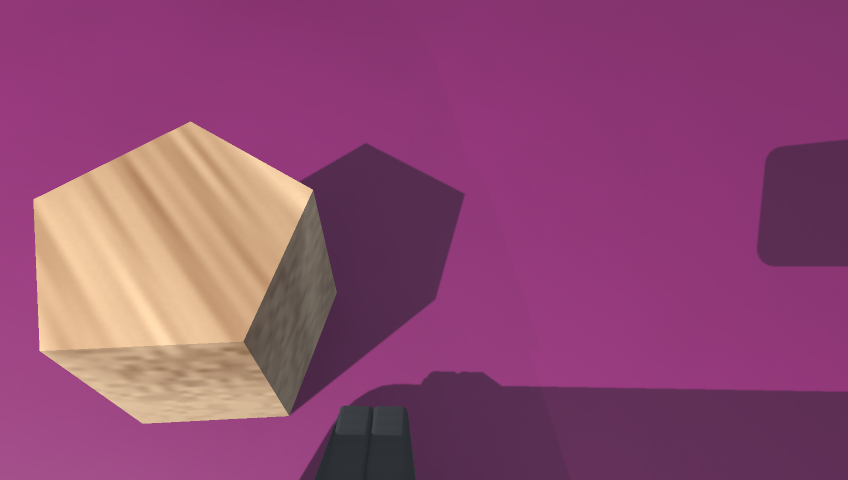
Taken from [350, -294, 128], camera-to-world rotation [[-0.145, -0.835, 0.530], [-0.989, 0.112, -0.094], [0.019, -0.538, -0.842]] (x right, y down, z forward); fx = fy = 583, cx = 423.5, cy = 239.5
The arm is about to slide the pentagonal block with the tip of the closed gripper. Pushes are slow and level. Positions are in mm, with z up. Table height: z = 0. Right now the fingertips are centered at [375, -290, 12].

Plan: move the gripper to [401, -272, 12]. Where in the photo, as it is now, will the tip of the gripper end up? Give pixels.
[276, 347]

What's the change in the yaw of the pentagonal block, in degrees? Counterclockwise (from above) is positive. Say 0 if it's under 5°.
0

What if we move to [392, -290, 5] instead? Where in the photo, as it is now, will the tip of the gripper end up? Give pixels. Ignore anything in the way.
[368, 386]

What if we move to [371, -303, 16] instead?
[446, 467]
